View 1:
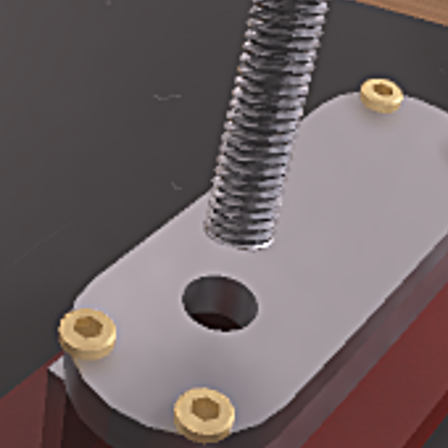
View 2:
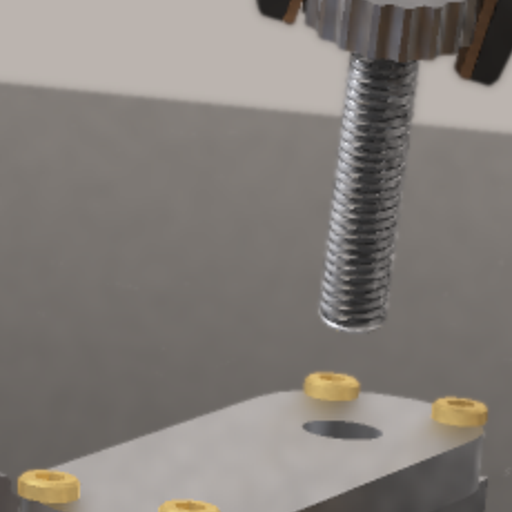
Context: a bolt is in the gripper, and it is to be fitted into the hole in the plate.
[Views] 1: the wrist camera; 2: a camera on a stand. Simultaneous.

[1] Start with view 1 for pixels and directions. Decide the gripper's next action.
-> Swing the bolt's upper end 18.6° toward the camera, pivoting on its lower end. Move the bolt 1.7 mm away from the camera. Then guide it straight in.
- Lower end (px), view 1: [237, 236]
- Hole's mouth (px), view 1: [220, 302]
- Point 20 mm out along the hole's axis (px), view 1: [250, 175]
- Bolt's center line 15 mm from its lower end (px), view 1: [266, 108]
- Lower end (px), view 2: [351, 316]
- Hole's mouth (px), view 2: [342, 430]
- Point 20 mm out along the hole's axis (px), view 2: [359, 255]
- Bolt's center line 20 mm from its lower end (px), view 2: [371, 160]
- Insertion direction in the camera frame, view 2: [-0.10, 0.98, 0.17]
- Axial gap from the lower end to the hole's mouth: 12.6 mm
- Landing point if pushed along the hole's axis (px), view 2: [340, 426]
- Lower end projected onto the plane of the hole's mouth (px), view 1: [219, 313]
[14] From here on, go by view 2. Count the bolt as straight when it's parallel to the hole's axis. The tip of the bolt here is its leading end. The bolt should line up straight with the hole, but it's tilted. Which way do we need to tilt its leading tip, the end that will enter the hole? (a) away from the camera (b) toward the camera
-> b
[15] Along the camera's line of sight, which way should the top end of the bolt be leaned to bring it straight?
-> Away from the camera
